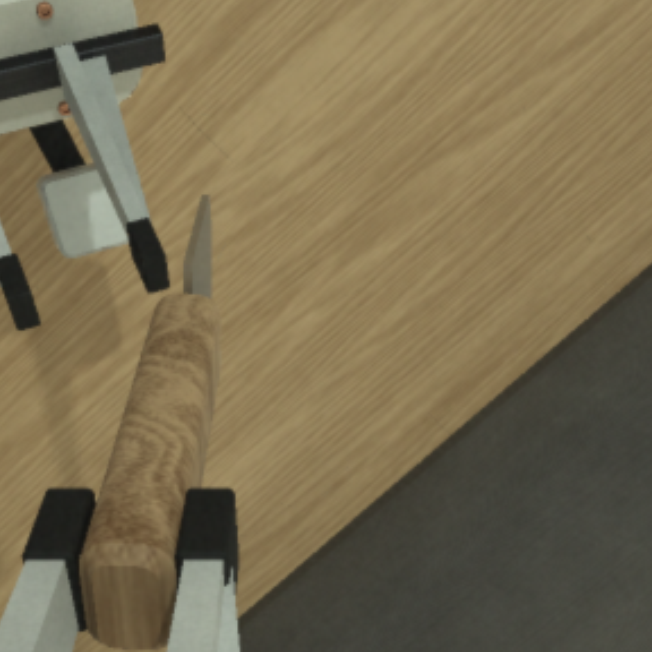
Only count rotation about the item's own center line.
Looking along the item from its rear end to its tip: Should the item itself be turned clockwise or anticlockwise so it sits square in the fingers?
Anticlockwise

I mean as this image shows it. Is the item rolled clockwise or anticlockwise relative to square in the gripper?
Clockwise

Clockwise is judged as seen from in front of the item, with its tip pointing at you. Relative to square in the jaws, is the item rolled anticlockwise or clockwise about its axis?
Anticlockwise
